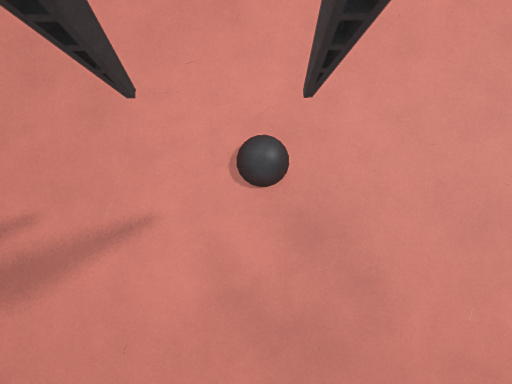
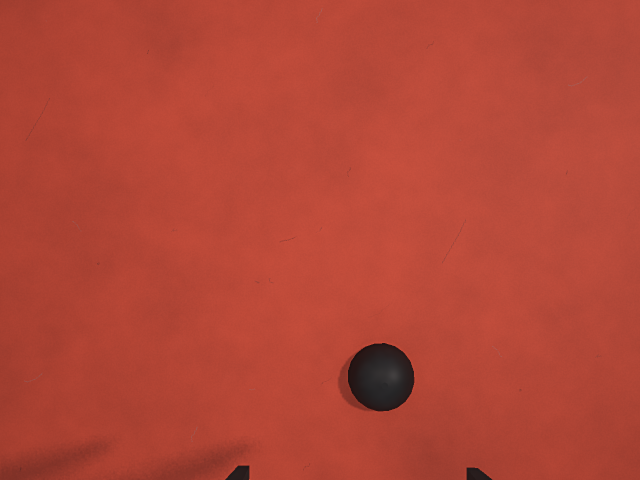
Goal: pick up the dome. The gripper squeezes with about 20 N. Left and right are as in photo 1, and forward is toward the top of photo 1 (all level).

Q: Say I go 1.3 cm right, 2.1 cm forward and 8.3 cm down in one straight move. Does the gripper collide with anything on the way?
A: No
